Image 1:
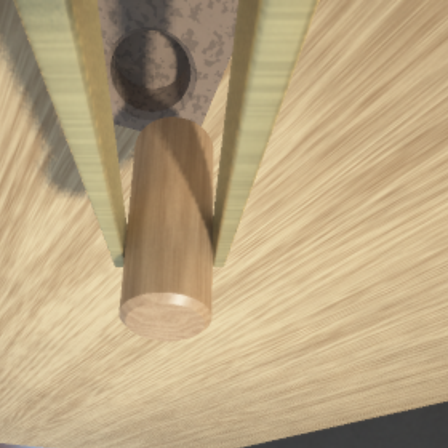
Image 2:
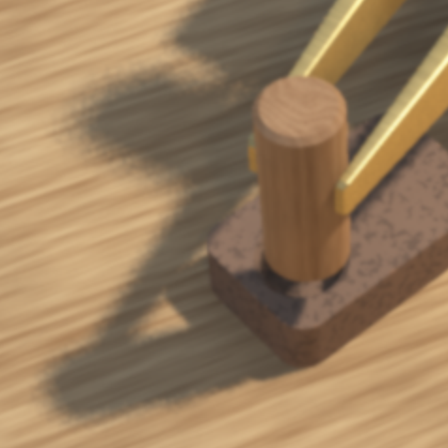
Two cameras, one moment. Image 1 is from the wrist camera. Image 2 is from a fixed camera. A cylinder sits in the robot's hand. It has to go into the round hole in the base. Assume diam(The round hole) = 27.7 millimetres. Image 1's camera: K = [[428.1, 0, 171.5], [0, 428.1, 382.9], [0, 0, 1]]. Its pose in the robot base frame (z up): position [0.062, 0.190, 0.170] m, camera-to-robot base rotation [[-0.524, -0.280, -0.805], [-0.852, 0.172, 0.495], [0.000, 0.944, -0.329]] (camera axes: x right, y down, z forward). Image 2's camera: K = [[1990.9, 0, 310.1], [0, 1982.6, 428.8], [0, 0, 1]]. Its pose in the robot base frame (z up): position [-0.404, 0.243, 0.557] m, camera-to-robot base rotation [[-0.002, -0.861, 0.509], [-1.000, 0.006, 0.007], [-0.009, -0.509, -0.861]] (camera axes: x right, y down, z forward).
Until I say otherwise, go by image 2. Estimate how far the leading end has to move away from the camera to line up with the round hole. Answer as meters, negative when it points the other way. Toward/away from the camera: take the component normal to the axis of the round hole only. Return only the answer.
0.0122
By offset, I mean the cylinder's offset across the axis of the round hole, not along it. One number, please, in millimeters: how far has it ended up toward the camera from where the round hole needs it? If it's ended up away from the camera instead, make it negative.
+12.2 mm
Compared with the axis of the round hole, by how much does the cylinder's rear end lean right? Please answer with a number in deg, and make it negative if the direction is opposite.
-1
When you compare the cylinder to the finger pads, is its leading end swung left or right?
Right
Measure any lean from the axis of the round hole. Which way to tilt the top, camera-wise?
Toward the camera.
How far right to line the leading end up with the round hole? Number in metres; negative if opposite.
-0.0019
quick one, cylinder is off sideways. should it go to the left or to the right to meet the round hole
to the left
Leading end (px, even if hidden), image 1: (174, 149)
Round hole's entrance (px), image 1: (150, 78)
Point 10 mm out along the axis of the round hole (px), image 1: (150, 99)
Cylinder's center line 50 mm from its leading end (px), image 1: (167, 271)
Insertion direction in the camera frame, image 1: [0.00, -0.94, 0.33]
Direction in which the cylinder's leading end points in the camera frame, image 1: [0.04, -0.94, 0.34]
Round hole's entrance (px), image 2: (301, 259)
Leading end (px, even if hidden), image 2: (307, 251)
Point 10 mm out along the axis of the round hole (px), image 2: (301, 241)
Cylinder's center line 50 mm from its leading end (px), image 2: (301, 147)
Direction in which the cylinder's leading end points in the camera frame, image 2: [0.04, 0.54, 0.84]
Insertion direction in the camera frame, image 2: [0.01, 0.51, 0.86]
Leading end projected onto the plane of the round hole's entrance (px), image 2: (308, 289)
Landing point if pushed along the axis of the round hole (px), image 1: (174, 104)
